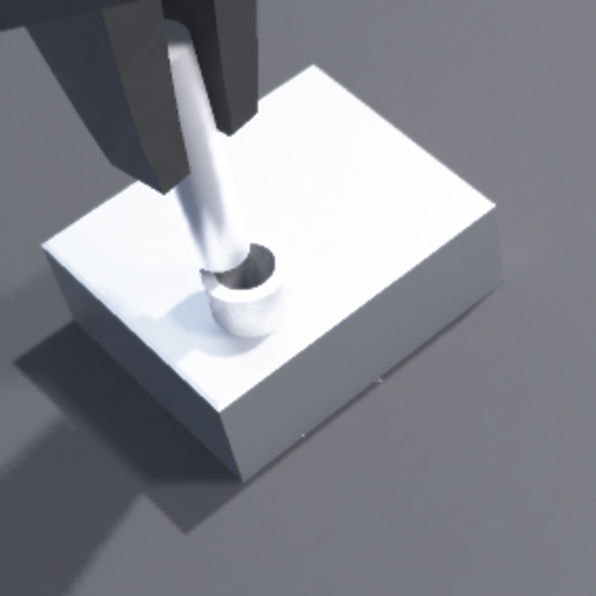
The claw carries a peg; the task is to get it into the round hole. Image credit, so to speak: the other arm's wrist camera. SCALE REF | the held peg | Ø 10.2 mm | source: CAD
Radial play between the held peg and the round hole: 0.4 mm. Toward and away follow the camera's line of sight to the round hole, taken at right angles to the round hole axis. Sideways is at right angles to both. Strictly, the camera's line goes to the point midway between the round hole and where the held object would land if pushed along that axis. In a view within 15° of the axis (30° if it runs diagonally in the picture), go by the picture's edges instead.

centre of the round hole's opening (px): [245, 266]
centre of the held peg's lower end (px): [221, 249]
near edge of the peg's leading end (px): [227, 270]
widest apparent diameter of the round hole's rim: 63 px
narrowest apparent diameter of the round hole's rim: 47 px
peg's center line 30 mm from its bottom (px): [185, 133]
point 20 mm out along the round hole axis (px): [223, 192]
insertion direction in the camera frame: [0.01, 0.61, 0.79]
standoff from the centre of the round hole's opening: 1.3 mm
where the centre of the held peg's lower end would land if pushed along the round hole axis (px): [222, 254]
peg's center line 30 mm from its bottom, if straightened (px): [185, 133]
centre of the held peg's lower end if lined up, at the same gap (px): [243, 261]
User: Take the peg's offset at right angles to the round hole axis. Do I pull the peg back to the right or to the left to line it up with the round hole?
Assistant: right
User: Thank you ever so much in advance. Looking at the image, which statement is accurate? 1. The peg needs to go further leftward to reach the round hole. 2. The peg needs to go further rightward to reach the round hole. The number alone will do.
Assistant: 2
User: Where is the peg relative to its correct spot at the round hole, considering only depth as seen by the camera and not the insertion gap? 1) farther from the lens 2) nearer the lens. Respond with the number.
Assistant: 1
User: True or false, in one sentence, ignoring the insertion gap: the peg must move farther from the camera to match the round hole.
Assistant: False, it must not move farther from the camera.
